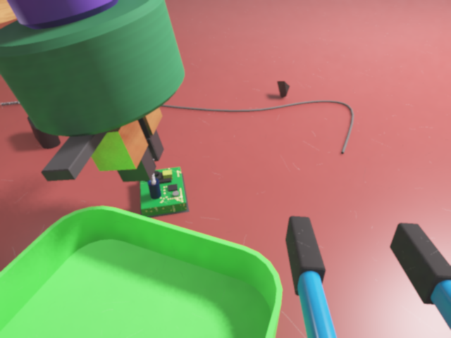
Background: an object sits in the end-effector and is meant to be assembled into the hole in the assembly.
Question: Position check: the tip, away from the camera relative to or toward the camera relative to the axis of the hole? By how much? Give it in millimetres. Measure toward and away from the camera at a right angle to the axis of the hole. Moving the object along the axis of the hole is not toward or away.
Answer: Toward, 3.4 mm
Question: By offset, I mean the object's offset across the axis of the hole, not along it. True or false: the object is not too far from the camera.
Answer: True
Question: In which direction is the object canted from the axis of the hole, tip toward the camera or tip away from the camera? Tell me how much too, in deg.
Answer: Hard to tell from this view: probably between 7° toward and 38° away. A closer look or another angle would help.
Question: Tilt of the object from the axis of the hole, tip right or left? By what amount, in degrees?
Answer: Can't tell exactly from this view: somewhere between 9° left and 22° right. A closer look or another angle would help.
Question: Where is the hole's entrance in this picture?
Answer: (153, 181)
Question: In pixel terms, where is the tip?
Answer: (153, 183)
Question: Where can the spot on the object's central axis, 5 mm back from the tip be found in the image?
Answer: (152, 177)
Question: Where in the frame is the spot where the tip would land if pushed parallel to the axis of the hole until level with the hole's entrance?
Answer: (153, 185)
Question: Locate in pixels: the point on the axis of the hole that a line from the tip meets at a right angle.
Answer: (152, 179)
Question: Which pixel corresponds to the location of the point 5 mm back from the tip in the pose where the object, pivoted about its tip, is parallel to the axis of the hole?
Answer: (152, 177)
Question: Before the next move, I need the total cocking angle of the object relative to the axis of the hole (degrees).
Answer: 2°
